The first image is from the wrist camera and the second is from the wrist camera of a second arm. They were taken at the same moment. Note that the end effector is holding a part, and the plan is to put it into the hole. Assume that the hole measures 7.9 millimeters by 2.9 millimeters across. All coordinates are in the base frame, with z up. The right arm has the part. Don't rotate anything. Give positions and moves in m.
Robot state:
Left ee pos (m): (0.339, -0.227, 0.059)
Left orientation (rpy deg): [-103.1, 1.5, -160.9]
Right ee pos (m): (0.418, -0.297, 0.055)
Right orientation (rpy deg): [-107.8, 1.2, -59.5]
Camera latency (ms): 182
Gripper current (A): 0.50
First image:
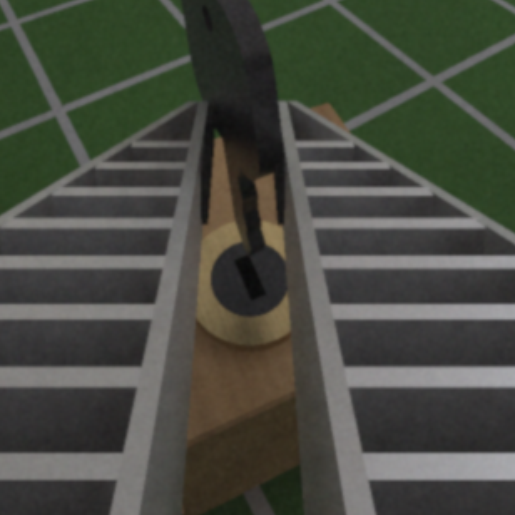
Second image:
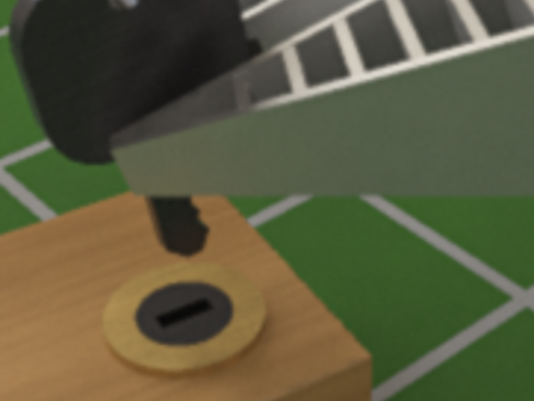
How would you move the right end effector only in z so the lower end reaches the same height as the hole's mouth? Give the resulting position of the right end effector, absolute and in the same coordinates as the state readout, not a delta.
(0.418, -0.297, 0.045)
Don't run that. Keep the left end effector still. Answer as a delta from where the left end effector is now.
(0.000, 0.000, 0.000)
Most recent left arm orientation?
[-103.1, 1.5, -160.9]
